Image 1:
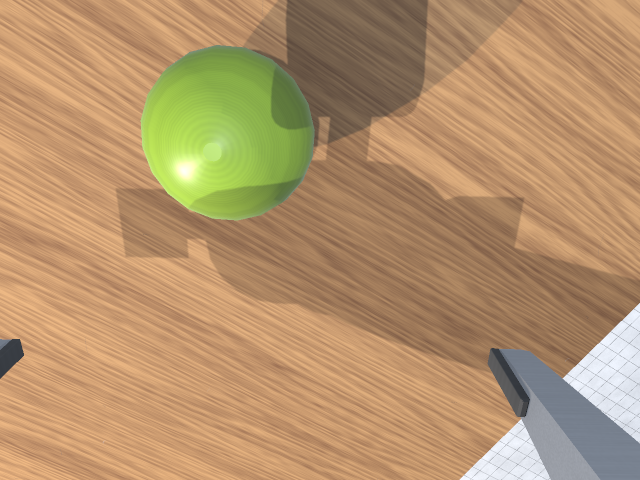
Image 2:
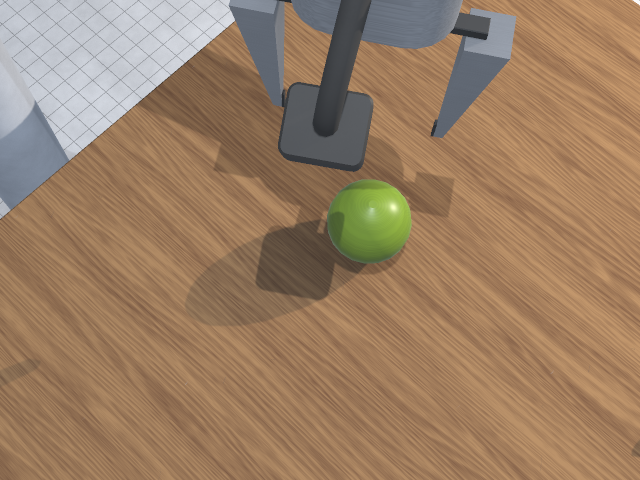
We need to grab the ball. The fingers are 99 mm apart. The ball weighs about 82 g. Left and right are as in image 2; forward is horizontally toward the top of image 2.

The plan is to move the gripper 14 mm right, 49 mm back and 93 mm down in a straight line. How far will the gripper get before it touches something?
All the way
